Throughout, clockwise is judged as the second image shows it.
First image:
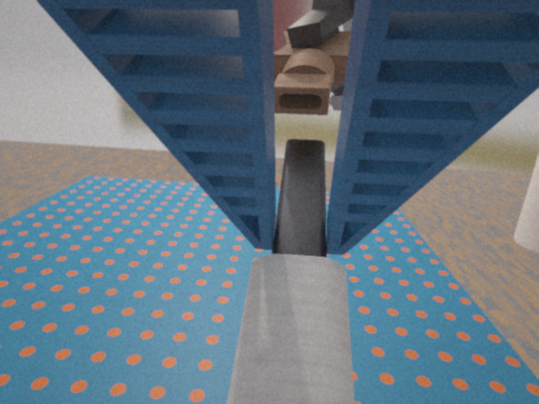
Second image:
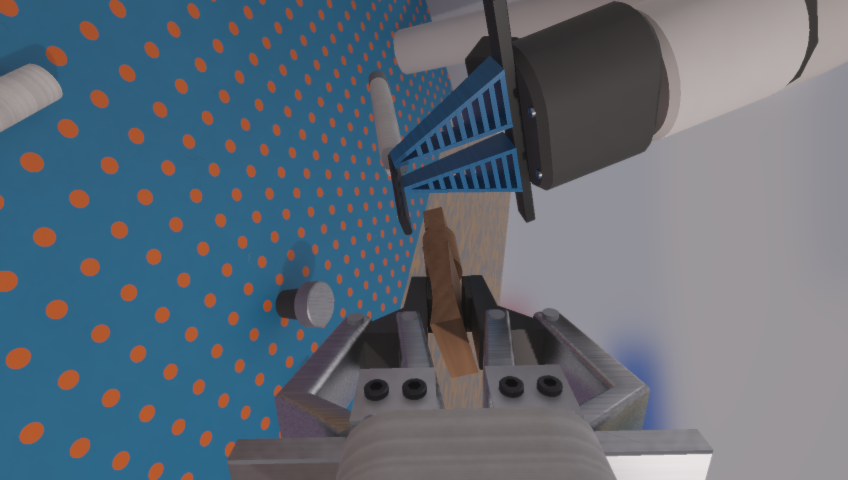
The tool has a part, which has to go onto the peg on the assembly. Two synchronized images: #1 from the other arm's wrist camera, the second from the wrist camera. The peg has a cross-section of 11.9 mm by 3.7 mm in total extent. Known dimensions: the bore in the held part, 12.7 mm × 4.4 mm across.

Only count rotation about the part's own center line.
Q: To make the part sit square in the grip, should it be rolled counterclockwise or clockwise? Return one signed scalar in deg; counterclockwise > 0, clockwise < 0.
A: -13
